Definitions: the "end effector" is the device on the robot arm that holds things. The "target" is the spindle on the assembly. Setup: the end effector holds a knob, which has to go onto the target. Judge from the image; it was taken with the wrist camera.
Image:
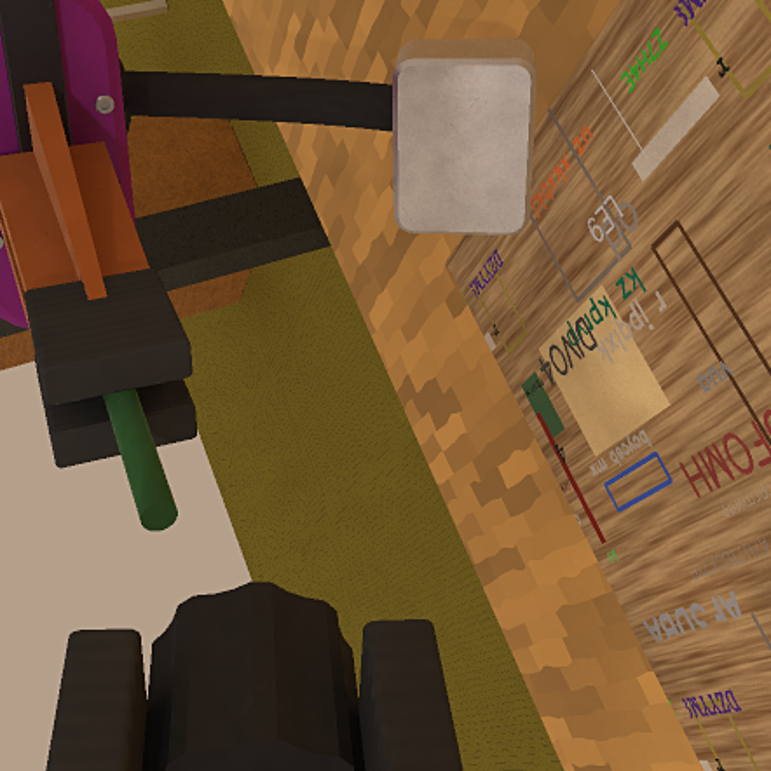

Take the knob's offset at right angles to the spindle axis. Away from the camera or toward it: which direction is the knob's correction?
Away from the camera.
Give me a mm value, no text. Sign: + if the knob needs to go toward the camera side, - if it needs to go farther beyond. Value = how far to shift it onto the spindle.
-1.7
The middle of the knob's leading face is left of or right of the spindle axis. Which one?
Right
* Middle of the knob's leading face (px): [252, 650]
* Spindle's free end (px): [159, 516]
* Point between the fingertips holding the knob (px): [253, 697]
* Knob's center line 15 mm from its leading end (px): [254, 761]
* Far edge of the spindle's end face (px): [164, 529]
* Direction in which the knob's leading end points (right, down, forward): [-0.04, -0.50, 0.87]
